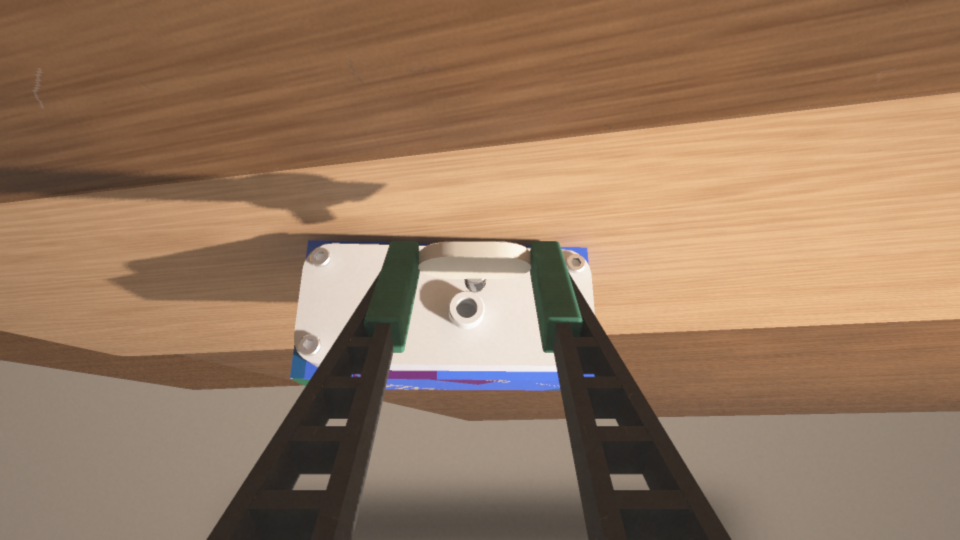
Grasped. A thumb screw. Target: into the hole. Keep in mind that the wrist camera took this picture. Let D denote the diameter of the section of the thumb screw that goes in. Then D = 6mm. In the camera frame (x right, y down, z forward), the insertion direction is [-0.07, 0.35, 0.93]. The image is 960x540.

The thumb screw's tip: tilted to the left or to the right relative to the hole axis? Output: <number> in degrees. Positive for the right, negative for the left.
3

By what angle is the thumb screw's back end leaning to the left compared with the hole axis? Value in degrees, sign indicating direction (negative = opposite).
3
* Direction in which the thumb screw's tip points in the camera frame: [0.00, 0.29, 0.96]
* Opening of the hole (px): [466, 307]
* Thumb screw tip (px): [475, 282]
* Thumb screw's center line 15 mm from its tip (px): [474, 266]
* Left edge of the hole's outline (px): [456, 305]

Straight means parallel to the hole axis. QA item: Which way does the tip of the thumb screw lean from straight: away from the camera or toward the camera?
The tip leans 5° away from the camera.

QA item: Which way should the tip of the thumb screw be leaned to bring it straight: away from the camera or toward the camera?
The tip should be leaned 5° toward the camera.
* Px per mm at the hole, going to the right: 3.2
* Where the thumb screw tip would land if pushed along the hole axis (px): [471, 306]
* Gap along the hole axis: 23.1 mm
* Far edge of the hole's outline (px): [468, 297]
